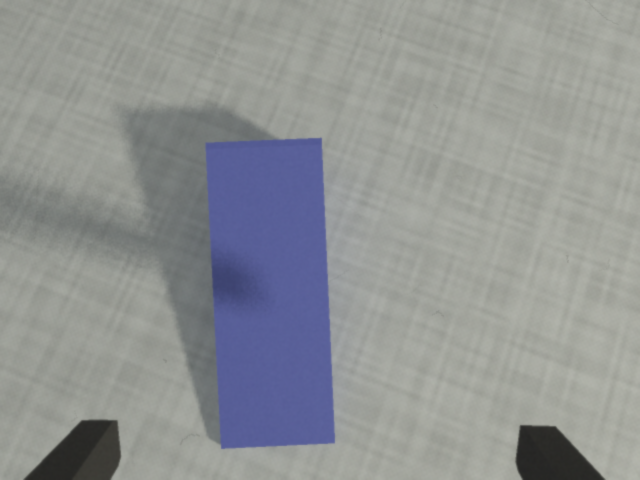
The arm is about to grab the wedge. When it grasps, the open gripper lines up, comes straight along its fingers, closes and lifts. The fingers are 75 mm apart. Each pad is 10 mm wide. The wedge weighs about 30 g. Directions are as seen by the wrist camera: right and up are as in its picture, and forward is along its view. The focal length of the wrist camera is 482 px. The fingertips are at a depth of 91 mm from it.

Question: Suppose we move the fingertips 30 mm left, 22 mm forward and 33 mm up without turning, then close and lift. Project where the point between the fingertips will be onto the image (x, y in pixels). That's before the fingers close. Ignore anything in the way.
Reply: (188, 261)

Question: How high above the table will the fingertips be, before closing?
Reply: 36 mm

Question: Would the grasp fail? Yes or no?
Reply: Yes

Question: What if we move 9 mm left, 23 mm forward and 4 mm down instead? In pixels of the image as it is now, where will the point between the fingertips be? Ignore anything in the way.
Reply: (281, 416)

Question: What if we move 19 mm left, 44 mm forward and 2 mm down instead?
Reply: (249, 381)
